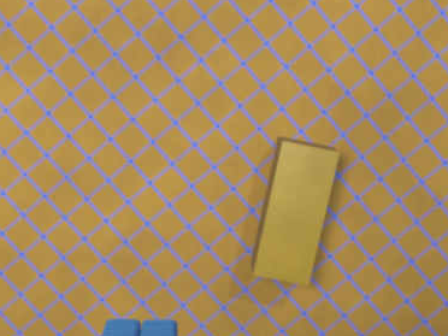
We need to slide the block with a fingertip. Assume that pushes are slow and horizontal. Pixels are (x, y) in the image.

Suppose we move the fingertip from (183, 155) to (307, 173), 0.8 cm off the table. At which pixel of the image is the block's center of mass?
(293, 210)

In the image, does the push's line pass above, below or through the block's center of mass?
Above it

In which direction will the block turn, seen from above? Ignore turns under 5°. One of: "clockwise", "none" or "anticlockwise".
clockwise
